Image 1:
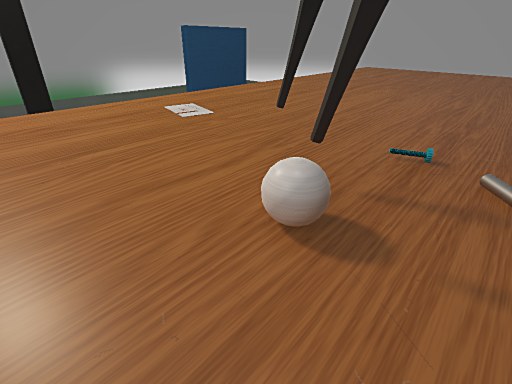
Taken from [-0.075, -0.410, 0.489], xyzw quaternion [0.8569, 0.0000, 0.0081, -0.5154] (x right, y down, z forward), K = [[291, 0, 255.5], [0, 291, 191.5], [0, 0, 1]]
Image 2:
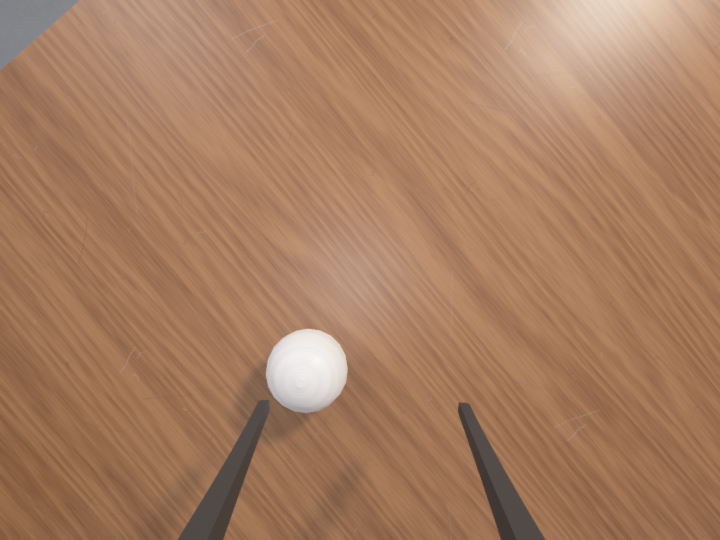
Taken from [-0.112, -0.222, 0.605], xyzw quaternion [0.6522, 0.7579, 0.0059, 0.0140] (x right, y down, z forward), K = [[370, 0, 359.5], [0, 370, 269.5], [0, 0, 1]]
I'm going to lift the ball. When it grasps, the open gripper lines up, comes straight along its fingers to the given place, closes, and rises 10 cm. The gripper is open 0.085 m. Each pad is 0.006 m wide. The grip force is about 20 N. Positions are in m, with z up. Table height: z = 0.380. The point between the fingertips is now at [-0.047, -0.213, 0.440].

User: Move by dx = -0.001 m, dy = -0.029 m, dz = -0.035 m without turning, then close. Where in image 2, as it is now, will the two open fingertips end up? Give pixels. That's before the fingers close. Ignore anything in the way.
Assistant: [233, 368] and [389, 370]

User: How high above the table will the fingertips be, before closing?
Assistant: 0.024 m

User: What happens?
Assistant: It's held firmly, and lifts cleanly.
